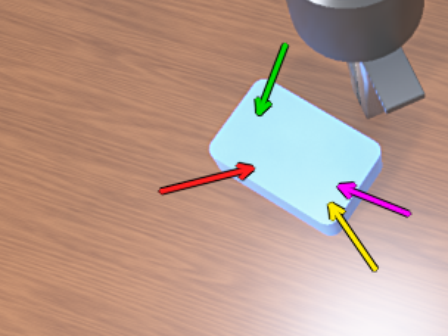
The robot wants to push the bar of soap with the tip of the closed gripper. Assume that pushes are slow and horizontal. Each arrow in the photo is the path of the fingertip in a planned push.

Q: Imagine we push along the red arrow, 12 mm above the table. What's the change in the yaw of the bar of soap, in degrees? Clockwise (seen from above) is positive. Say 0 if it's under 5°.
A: 7
